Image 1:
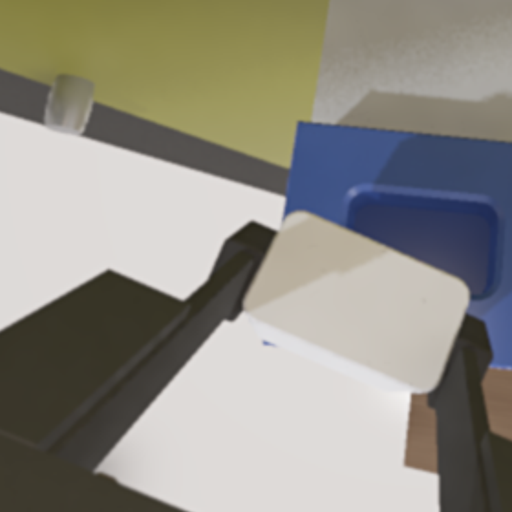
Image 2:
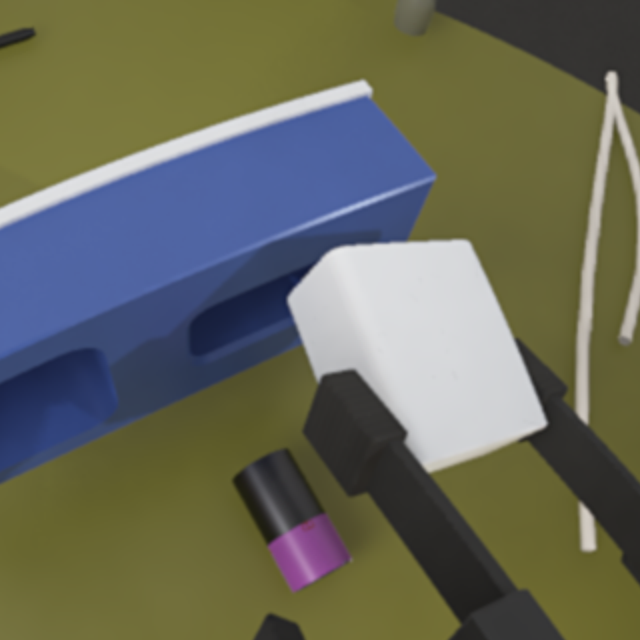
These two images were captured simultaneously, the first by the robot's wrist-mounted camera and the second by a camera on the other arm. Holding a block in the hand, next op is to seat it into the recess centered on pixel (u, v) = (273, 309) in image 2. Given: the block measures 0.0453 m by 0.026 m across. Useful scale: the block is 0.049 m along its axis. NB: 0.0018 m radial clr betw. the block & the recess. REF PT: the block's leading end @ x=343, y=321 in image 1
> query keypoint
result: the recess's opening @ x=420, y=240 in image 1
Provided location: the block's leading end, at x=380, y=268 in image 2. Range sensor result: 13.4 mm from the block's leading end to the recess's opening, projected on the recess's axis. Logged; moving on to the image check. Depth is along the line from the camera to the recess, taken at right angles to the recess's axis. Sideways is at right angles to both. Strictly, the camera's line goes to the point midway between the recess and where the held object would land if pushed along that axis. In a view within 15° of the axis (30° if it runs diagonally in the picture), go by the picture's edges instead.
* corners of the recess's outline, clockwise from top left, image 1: x=350, y=187, x=500, y=202, x=494, y=296, x=337, y=280
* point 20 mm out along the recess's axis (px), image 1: x=421, y=232
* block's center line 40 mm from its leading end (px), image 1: x=356, y=304
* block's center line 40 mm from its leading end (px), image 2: x=442, y=421
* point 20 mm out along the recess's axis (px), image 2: x=309, y=368
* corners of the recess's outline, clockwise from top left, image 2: x=193, y=317, x=357, y=248, x=337, y=302, x=193, y=367
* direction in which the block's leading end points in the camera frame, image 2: [-0.29, -0.93, 0.23]
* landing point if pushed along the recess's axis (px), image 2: x=351, y=228
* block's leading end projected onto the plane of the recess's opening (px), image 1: x=347, y=321

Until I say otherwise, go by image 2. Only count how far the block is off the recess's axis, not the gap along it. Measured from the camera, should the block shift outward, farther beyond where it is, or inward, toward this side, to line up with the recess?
Outward

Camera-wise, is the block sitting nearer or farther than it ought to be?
nearer

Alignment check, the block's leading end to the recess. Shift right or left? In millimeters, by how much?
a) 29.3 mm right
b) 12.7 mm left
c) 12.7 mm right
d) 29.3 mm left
d

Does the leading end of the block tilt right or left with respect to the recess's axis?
right

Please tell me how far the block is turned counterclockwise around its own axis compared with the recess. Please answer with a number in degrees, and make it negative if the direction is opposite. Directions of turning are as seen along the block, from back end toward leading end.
-17

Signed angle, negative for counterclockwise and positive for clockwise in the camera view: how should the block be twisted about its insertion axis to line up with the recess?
-17°

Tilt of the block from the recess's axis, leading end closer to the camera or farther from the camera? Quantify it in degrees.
closer, 1 deg

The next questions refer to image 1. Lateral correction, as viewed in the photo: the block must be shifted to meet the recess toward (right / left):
Right
